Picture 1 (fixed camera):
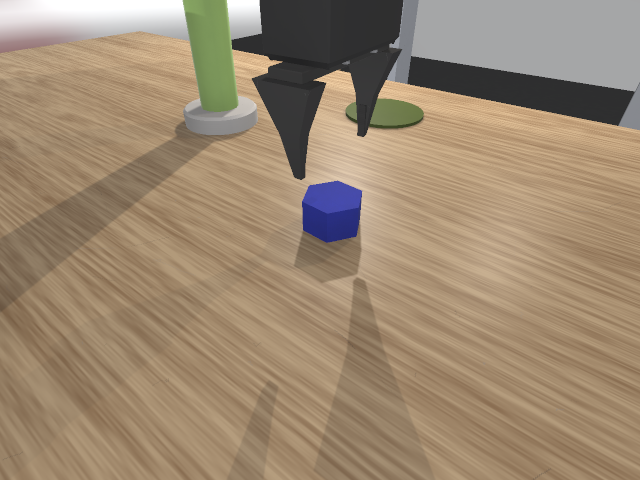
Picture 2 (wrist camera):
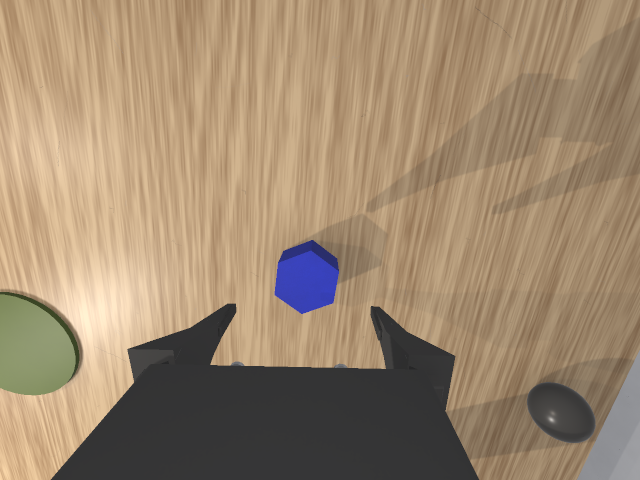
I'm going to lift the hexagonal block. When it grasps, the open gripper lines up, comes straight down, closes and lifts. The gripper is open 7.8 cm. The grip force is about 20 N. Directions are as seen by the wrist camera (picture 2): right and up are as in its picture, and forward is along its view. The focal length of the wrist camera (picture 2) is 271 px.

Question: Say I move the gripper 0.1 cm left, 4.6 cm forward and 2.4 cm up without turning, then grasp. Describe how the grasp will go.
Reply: It's held firmly, and lifts cleanly.

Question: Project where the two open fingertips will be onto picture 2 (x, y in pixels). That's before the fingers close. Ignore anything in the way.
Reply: (254, 260) and (358, 262)

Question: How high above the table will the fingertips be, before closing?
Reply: 1.0 cm

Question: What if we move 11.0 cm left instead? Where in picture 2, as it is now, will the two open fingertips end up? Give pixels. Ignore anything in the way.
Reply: (47, 307) and (180, 310)

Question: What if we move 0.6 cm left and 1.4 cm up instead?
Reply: (226, 283) and (360, 286)

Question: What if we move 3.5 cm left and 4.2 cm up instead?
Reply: (175, 235) and (309, 237)

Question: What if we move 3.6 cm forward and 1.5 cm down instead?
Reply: (251, 315) and (361, 318)
